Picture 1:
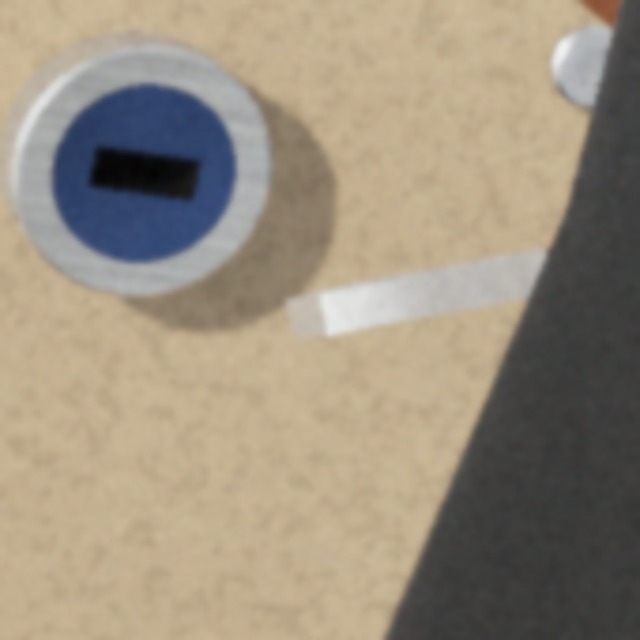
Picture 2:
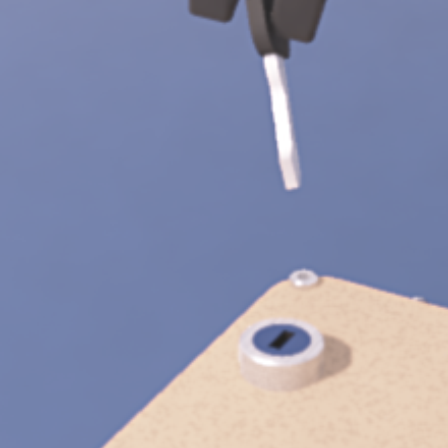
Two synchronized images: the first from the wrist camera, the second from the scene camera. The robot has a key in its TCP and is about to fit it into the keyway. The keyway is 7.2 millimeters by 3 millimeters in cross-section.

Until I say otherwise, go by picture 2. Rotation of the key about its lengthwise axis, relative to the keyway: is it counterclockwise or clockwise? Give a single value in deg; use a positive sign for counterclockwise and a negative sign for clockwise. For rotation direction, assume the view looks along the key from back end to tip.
16.5
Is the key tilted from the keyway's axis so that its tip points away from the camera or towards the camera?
Towards
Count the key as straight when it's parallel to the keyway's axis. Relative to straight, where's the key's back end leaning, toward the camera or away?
It's leaning away from the camera.
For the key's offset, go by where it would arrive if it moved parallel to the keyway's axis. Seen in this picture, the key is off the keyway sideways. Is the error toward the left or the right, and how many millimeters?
Toward the right, 2.3 mm
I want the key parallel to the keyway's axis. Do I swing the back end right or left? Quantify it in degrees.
Right, 8.3°
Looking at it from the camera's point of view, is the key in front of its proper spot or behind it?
behind
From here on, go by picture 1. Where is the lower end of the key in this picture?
(302,315)
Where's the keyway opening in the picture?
(145,173)
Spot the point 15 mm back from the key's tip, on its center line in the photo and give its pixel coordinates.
(484,283)
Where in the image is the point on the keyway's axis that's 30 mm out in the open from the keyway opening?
(234,276)
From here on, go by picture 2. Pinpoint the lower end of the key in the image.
(293,188)
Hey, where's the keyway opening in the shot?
(281,339)
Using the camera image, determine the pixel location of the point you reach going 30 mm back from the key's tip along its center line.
(271,39)
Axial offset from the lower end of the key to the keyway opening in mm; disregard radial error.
34.2 mm
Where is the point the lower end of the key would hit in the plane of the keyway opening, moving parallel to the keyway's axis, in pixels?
(293,333)
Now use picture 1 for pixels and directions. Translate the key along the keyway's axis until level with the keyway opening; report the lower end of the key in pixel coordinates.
(190,193)
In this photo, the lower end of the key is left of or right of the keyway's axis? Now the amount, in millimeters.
Right, 3.0 mm
